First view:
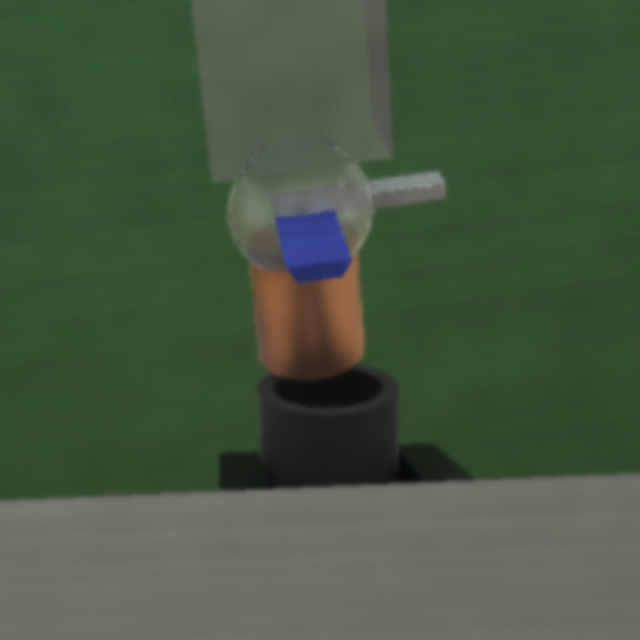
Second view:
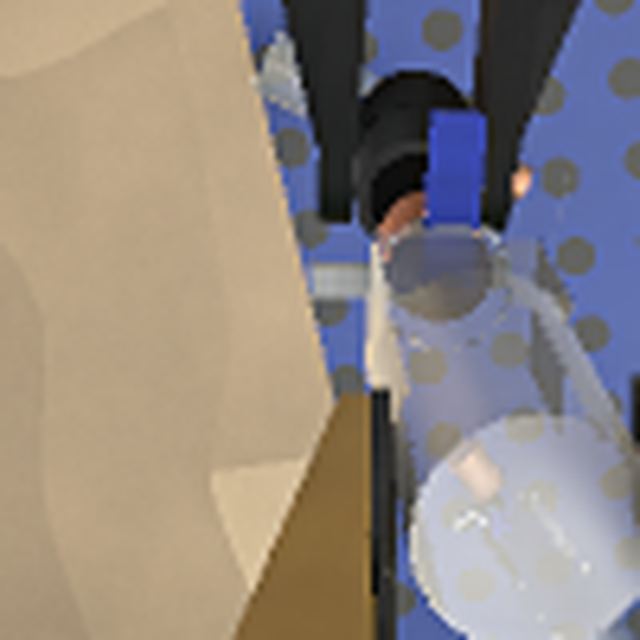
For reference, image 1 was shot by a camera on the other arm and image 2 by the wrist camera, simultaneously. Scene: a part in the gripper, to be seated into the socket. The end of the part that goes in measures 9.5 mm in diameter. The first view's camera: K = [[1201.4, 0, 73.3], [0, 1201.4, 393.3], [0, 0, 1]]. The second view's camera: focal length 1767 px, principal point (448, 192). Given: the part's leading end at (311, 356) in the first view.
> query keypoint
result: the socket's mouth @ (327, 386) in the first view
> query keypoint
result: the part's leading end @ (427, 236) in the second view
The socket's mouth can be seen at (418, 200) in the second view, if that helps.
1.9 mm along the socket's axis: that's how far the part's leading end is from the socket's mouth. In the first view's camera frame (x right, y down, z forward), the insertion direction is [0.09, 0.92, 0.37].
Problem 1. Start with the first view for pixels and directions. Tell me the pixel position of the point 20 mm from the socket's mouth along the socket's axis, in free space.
(325, 167)

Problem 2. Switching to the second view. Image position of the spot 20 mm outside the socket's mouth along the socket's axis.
(422, 285)

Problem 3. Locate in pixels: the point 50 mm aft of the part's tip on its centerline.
(500, 433)

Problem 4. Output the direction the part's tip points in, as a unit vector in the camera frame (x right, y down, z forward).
[-0.11, -0.25, 0.96]

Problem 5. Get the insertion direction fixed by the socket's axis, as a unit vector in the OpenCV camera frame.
[-0.03, -0.37, 0.93]

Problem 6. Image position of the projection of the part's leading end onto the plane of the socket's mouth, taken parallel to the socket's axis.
(427, 229)

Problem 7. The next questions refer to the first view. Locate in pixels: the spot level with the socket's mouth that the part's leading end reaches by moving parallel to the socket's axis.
(311, 375)

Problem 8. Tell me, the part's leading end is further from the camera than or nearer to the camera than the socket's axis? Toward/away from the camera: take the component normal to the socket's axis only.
Further

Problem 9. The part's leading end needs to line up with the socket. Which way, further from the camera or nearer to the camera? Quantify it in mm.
Nearer, 3 mm

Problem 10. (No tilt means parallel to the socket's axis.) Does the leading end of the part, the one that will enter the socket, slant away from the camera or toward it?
away

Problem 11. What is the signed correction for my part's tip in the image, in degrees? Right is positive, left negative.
-3°

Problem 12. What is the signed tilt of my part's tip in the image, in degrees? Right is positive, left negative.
3°

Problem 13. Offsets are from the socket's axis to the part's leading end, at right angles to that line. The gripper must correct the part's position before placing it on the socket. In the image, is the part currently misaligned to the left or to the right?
To the left

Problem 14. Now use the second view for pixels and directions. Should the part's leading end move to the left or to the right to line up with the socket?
Left

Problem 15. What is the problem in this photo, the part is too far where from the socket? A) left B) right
B
